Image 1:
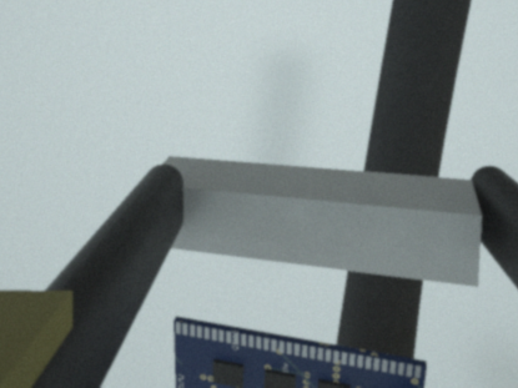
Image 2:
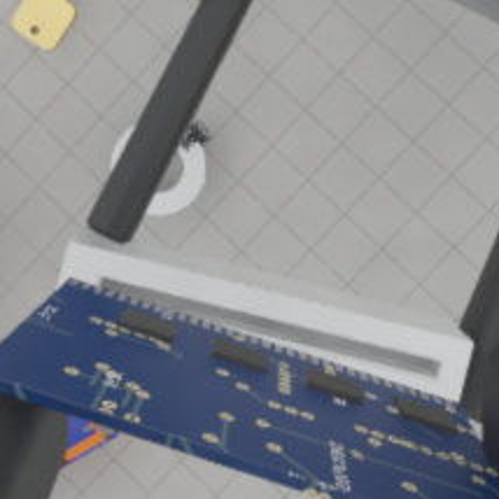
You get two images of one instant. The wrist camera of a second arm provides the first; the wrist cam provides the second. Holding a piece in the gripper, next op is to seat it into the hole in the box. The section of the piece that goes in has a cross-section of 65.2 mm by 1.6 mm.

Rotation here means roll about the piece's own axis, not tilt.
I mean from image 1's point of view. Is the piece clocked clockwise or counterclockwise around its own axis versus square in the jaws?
counterclockwise
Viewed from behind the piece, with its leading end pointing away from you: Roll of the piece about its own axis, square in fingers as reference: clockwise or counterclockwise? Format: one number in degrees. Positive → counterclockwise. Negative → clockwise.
-17
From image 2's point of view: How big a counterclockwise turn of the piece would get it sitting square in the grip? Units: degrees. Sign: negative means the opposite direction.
17
